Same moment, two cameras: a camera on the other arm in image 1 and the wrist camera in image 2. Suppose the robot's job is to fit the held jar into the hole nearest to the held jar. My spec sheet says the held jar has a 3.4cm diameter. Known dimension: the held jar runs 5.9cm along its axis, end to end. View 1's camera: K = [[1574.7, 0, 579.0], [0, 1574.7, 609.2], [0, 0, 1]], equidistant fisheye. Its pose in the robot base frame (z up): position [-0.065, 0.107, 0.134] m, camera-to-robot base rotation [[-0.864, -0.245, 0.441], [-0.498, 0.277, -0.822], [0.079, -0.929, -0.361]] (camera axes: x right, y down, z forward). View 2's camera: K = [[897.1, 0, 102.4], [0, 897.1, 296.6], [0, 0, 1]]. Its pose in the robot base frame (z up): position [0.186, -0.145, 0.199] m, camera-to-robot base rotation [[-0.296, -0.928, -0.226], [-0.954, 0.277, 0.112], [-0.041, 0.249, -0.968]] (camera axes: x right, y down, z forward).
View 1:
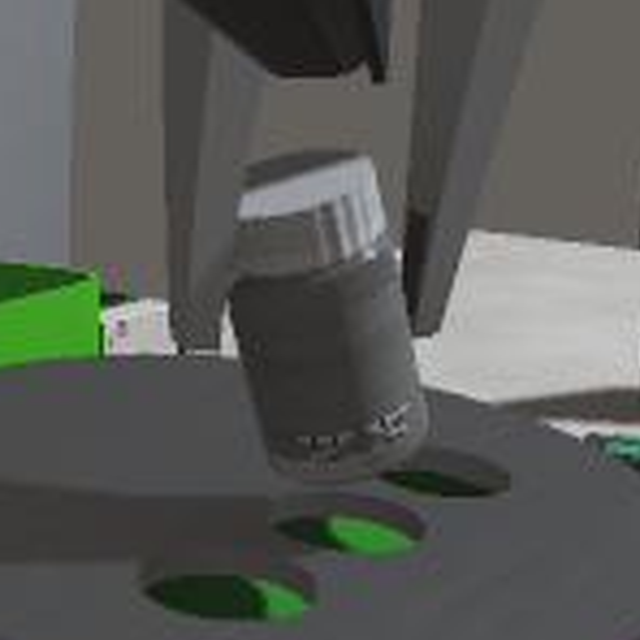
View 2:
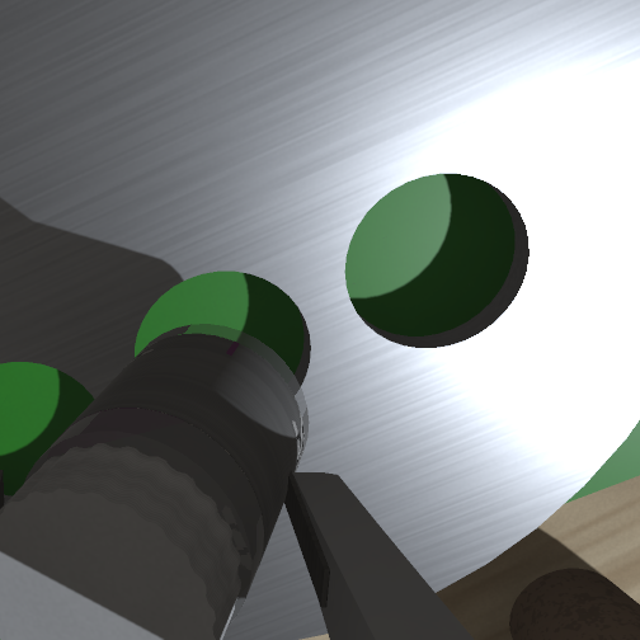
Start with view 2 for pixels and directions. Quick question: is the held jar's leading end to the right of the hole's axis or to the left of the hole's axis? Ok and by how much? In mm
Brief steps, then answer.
Leading end at (215, 408), hole at (222, 355)
Gap along the axis ≈ 18.1 mm
Pushed straight in, it lands at (205, 368)
Its miss has a component of 20.4 px to the left
Scale that way ≈ 5.05 px/mm
Offset = 20.4 / 5.05 = 4.0 mm
Answer: 4.0 mm left
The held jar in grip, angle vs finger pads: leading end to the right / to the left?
Right
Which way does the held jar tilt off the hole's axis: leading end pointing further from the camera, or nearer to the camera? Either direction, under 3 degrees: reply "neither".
Further
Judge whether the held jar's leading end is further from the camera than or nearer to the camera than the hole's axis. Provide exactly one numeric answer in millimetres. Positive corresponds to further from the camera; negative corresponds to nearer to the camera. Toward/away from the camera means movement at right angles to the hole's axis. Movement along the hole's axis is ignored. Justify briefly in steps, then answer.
View 2: leading end at (215, 408), hole at (222, 355)
View 1: leading end at (349, 444), hole at (344, 519)
Let g be the gap along the axis, d the offset away from view 2's camera, and s the offset to the right in view 2
s ≈ -4.0 mm
In view 2 it looks 8.9 mm out along the axis: 0.41 g + 0.91 d + 0.02 s = 8.9
In view 1 it looks 15.4 mm out along the axis: 0.93 g - 0.21 d + 0.29 s = 15.4
Solving: g = 18.2 mm, d = 1.7 mm
Answer: 1.7
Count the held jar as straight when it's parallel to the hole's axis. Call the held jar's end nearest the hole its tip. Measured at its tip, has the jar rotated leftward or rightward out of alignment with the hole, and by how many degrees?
Rightward, 21°
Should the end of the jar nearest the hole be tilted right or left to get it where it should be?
left
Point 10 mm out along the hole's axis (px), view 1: (350, 475)
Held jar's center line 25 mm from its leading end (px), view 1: (324, 338)
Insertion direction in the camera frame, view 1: [-0.17, 0.91, 0.39]
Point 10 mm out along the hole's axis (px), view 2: (229, 375)
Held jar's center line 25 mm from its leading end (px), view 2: (173, 474)
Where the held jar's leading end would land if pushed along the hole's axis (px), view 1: (339, 526)
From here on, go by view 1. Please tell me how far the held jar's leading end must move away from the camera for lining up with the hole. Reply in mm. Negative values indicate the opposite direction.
4.3
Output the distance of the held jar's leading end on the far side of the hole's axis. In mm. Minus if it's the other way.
-4.3
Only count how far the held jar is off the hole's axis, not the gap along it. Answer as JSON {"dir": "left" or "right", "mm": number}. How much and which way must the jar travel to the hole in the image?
{"dir": "right", "mm": 1.0}
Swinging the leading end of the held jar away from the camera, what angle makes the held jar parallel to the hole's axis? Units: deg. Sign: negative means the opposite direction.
-13
